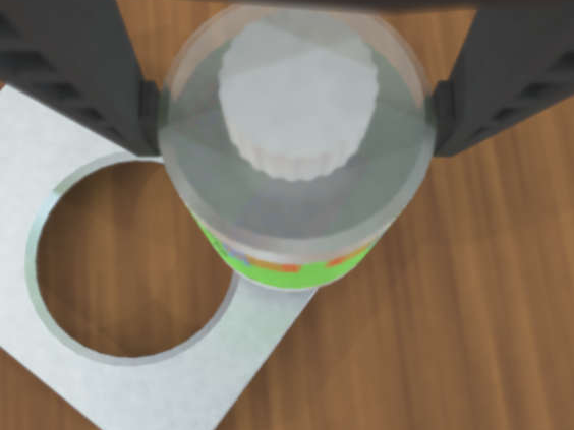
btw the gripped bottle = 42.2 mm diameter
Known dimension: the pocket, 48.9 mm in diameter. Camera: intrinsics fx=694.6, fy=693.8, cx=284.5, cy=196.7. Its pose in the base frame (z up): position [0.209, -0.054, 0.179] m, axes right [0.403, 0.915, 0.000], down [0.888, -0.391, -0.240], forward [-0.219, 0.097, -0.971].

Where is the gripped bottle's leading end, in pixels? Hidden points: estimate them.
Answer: (292, 203)
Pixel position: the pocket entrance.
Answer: (133, 254)
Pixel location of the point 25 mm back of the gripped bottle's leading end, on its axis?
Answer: (293, 177)
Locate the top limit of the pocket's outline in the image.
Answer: (139, 158)
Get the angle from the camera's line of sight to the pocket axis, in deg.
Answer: 15°
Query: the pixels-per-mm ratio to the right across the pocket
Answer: 4.1
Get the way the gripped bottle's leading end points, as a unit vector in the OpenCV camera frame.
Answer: [0.00, 0.22, 0.98]
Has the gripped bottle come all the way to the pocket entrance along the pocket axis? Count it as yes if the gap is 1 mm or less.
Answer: no
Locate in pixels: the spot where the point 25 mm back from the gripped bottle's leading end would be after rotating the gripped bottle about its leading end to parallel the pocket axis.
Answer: (293, 174)
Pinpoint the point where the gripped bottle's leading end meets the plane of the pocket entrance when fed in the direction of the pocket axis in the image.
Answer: (292, 208)
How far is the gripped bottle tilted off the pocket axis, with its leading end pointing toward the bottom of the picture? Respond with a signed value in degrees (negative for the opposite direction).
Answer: -1
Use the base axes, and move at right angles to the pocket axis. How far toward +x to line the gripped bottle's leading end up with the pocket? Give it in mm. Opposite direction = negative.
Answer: -5
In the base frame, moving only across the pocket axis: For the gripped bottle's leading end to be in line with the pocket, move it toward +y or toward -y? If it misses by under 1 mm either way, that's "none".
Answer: -y
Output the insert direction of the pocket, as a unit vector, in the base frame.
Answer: [0.00, 0.00, -1.00]
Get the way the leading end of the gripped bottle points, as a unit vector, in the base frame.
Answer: [-0.02, 0.01, -1.00]
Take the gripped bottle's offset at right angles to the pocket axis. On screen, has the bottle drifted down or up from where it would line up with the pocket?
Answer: Up
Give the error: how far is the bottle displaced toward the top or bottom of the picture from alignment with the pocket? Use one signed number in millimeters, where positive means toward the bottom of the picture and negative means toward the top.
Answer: -11 mm
